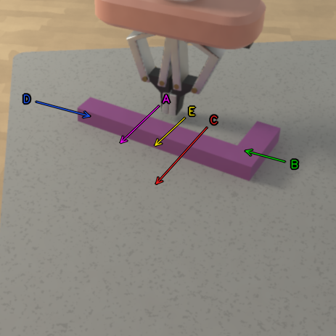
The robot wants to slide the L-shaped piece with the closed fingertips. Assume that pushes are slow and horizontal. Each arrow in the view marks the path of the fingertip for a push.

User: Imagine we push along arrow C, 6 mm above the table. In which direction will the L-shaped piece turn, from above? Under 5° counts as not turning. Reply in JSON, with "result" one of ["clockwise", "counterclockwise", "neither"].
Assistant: {"result": "clockwise"}
